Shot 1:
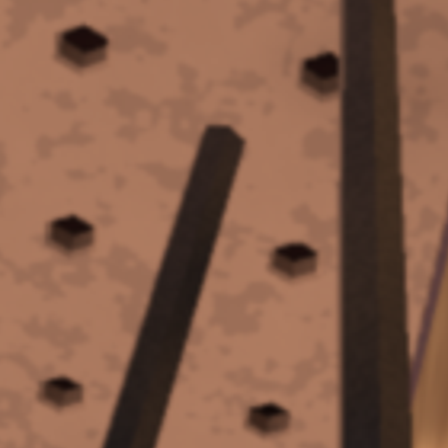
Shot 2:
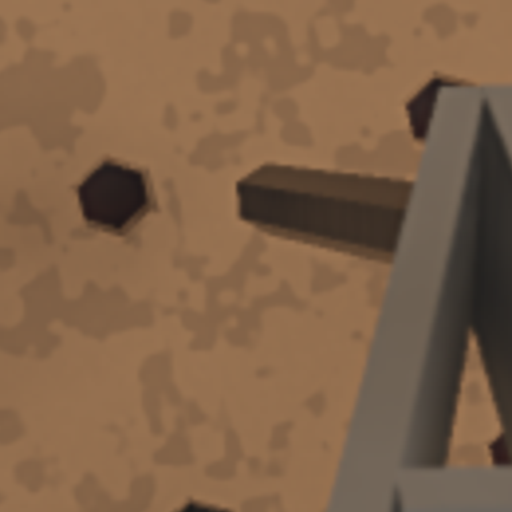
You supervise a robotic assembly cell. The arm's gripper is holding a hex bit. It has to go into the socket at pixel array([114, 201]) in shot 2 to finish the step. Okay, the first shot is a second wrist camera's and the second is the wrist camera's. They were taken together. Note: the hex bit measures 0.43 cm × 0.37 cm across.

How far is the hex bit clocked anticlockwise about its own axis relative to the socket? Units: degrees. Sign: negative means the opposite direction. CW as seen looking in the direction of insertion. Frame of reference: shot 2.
-13
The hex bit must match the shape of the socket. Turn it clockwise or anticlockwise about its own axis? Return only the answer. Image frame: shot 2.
Anticlockwise
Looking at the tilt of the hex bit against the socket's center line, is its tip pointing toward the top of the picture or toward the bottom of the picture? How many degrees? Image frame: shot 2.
10° down
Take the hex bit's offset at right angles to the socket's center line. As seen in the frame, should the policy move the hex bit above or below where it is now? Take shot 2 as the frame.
Below
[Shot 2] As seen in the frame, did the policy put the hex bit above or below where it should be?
Above
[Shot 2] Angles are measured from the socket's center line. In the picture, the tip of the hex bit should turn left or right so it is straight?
right
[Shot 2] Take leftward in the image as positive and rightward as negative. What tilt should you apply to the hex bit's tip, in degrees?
-6°
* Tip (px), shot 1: x=223, y=138
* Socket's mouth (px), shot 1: x=327, y=76
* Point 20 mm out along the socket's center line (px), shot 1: x=325, y=221
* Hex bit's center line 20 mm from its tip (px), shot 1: x=168, y=315
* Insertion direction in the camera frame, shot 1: [0.14, -0.59, 0.79]
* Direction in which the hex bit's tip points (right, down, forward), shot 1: [0.28, -0.68, 0.68]
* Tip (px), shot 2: x=266, y=198
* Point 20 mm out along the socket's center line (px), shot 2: x=140, y=278
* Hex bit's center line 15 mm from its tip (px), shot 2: x=332, y=210
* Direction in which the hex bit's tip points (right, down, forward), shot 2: [-0.15, 0.17, 0.97]
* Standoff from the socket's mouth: 10.4 mm
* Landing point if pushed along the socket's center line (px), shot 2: x=244, y=163
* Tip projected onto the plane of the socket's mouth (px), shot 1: x=229, y=67
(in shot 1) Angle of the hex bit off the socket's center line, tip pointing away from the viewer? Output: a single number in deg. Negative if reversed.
-7
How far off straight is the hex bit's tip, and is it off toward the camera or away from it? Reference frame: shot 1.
7°, toward the camera
